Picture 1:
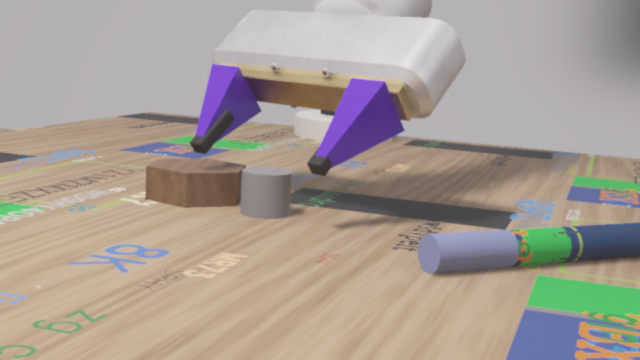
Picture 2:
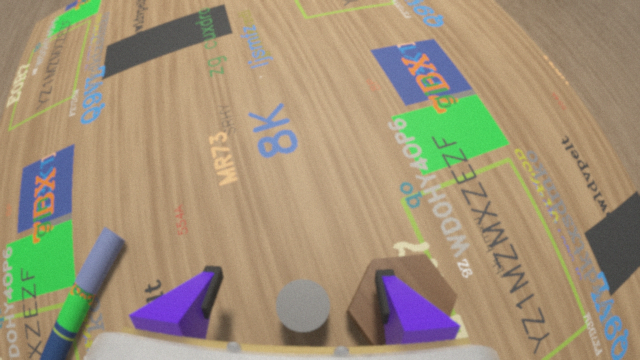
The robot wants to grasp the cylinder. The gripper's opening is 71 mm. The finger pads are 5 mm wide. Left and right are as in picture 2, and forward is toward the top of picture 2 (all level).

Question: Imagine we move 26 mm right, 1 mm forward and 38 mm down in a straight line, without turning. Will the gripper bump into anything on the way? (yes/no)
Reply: yes
